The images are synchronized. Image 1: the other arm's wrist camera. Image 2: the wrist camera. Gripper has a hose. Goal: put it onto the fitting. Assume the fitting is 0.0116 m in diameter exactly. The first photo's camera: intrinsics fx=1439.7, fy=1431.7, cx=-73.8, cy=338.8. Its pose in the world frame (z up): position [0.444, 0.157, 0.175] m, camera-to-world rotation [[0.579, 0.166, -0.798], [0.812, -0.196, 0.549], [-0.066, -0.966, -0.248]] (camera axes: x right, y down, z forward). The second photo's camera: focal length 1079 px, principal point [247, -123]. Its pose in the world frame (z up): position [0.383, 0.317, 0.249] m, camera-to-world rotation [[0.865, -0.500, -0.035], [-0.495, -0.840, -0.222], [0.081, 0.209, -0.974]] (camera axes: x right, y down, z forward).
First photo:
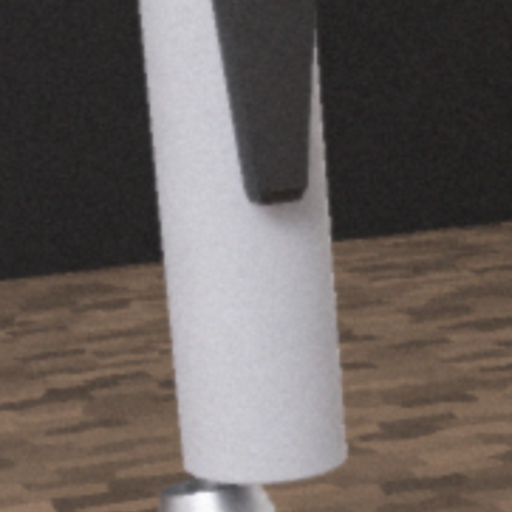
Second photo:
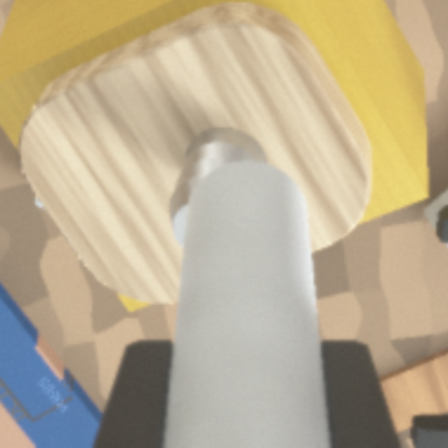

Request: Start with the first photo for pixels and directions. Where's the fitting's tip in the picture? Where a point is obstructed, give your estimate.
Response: [207, 484]

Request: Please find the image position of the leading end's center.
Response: [264, 462]

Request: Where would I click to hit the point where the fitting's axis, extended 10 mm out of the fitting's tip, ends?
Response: [186, 382]

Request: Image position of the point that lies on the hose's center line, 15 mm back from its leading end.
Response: [250, 303]

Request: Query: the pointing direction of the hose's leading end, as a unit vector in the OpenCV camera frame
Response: [0.12, 0.98, 0.17]

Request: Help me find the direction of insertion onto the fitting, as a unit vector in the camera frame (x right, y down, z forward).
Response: [0.21, 0.98, 0.04]

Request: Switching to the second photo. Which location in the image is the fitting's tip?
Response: [208, 230]

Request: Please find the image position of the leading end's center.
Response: [246, 213]

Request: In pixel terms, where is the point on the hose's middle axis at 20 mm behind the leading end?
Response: [246, 320]

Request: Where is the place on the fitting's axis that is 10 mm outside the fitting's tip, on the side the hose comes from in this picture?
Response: [193, 285]

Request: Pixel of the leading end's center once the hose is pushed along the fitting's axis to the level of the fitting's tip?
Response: [248, 204]

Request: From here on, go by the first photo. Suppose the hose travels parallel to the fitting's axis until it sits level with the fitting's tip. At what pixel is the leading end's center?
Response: [268, 480]

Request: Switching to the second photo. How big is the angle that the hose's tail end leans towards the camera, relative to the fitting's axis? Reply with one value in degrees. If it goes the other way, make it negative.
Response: 6

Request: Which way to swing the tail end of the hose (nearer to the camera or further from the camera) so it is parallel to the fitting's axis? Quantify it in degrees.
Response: 6 degrees further

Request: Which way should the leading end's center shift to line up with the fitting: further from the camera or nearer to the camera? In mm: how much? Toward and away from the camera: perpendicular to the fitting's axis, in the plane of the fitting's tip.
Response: 5.4 mm further

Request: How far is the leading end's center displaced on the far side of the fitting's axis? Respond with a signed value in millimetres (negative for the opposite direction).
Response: -5.4

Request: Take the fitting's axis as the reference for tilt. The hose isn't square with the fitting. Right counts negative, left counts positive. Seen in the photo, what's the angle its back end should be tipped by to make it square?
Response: 7°

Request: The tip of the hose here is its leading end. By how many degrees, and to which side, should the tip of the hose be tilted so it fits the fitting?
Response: 7° to the right
